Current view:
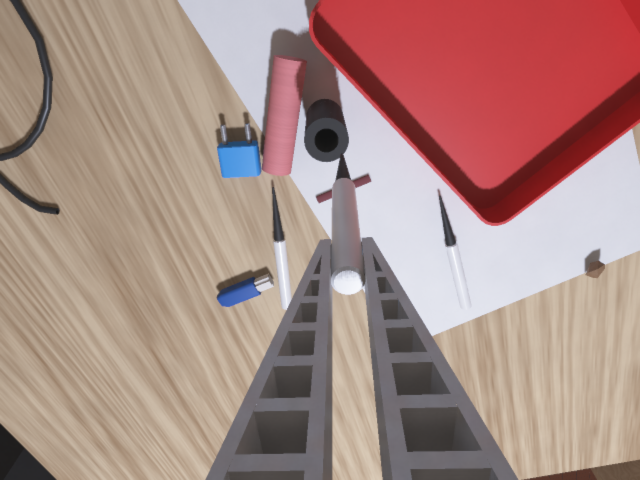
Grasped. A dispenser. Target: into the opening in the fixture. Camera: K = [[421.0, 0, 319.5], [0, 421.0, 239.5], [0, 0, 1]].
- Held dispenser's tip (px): [342, 154]
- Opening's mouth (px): [326, 140]
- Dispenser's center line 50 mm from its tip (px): [343, 188]
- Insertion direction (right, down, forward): [-0.01, -0.48, 0.87]
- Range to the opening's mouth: 28.4 cm
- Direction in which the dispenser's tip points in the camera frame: [0.03, -0.50, 0.87]
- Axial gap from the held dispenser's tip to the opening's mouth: 0.037 m
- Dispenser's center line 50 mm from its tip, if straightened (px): [347, 187]
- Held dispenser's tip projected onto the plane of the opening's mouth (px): [339, 137]
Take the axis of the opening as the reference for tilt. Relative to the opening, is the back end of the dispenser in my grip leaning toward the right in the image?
No
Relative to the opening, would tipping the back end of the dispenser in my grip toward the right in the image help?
Yes
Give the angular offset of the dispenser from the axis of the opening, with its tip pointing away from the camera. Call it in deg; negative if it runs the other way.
-0.5
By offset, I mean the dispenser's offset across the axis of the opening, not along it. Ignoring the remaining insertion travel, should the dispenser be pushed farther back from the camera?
Yes.
